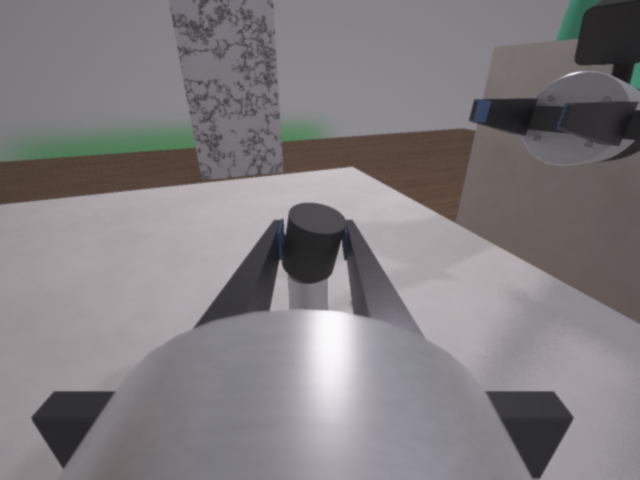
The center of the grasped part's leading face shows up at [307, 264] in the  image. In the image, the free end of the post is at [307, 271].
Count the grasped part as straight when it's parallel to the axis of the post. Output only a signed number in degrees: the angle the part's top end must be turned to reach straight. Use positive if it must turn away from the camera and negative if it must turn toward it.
7
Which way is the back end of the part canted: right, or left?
It's canted right.
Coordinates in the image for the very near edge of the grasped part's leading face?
[307, 282]
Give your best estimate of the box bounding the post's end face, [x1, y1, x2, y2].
[287, 260, 328, 283]
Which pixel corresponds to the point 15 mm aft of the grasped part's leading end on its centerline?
[313, 238]
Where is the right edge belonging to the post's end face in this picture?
[328, 270]
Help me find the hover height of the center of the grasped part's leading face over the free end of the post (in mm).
3.8
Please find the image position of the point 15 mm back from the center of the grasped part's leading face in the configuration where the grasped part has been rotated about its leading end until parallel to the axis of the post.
[306, 235]
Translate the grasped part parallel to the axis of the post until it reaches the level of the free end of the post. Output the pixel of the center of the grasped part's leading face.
[307, 271]
